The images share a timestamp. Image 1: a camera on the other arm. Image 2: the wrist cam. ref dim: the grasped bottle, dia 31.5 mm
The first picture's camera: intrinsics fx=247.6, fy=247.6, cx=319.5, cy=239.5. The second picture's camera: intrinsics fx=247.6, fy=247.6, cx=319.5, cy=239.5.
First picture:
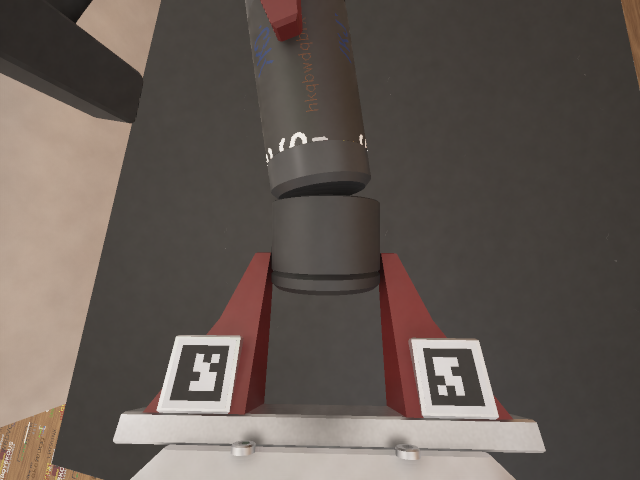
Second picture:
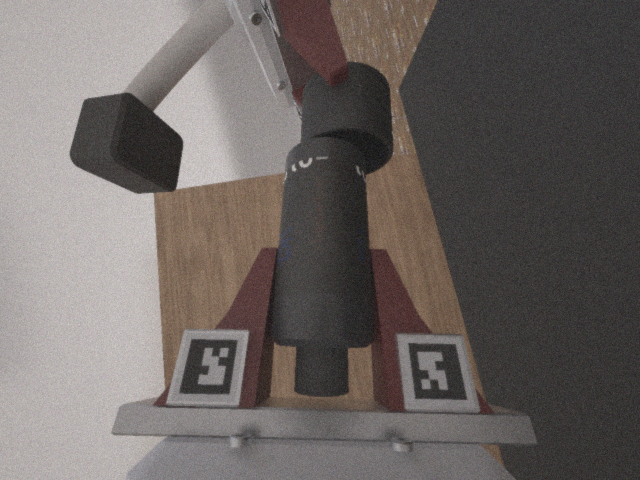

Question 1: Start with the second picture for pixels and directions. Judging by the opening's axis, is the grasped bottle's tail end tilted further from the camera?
No
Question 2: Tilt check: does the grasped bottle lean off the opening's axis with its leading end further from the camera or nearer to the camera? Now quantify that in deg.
8.3° further
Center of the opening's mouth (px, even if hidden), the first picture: (325, 204)
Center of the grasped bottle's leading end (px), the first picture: (321, 193)
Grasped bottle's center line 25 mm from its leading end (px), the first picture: (311, 116)
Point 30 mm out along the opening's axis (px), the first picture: (326, 119)
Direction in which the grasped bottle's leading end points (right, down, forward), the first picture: [0.14, 0.99, -0.02]
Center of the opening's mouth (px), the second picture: (345, 157)
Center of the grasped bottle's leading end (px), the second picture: (325, 162)
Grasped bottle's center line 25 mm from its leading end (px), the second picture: (324, 218)
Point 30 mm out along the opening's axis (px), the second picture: (346, 229)
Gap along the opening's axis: 2.1 mm
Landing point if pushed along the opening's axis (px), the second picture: (325, 157)
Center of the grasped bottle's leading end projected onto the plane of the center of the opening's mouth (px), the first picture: (321, 200)
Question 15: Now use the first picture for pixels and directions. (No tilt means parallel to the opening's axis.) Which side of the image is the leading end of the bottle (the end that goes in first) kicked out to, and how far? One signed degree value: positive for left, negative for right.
-8.2°
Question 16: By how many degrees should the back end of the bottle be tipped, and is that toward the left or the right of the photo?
8.2°, toward the right.
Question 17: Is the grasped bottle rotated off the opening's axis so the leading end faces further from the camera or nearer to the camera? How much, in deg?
1.0° nearer
